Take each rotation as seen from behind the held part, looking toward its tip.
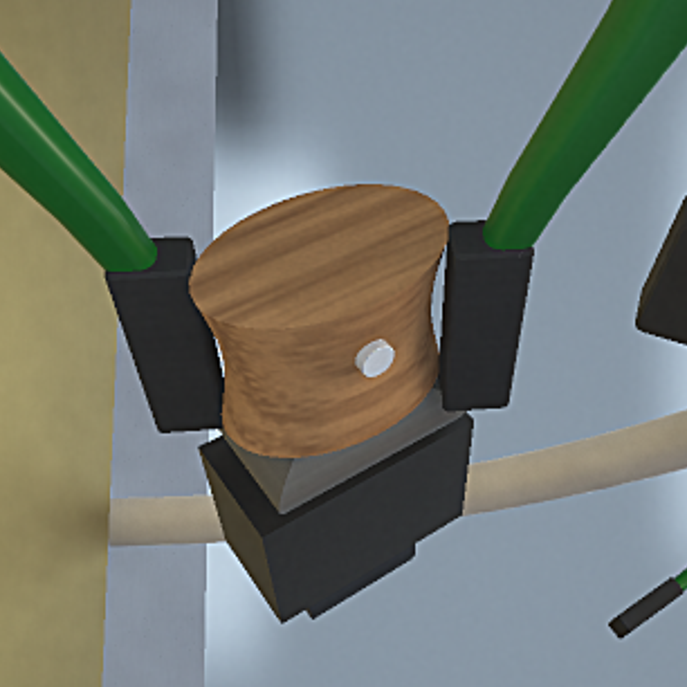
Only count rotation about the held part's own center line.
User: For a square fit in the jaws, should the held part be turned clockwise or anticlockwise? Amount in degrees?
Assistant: clockwise, 29°
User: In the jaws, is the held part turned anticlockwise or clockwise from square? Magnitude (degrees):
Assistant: anticlockwise, 29°
